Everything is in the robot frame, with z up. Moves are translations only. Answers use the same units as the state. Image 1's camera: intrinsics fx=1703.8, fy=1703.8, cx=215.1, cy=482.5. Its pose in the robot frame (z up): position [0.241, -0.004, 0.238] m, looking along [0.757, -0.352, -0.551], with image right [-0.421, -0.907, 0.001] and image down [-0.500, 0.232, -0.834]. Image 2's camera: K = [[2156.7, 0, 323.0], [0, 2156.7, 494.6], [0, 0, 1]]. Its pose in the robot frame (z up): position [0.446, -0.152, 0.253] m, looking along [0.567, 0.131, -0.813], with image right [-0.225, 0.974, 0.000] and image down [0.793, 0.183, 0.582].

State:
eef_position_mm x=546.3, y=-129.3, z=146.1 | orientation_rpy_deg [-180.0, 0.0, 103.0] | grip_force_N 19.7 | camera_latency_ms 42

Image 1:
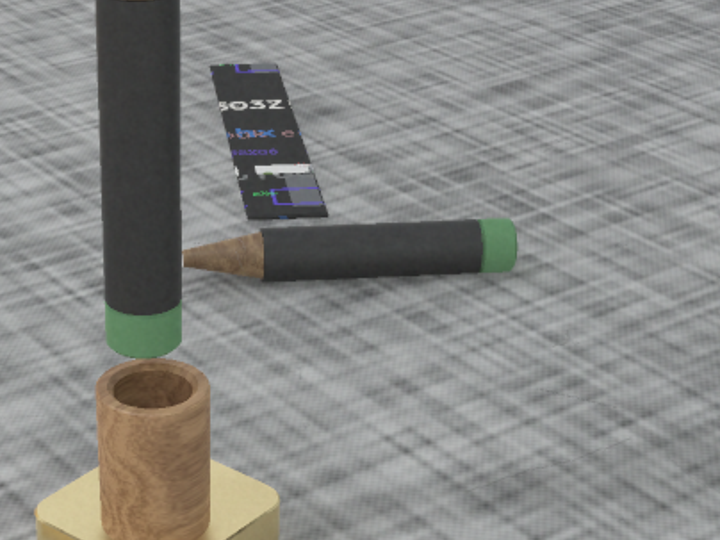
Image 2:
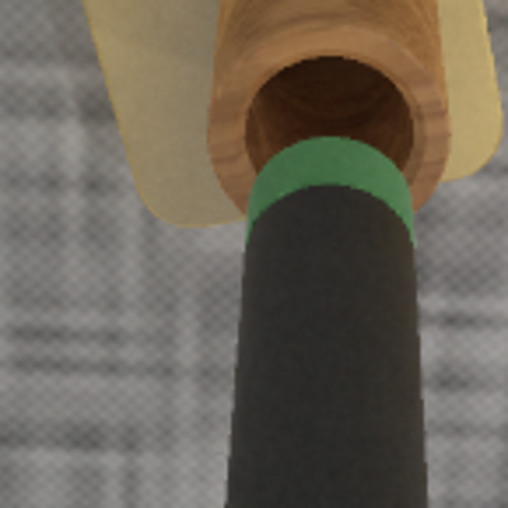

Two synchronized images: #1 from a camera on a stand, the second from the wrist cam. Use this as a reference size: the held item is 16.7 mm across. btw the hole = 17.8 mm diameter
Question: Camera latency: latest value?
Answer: 42 ms
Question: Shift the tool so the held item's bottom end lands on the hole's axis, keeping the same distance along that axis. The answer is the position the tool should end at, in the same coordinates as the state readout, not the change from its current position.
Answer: x=543.6, y=-130.0, z=146.1
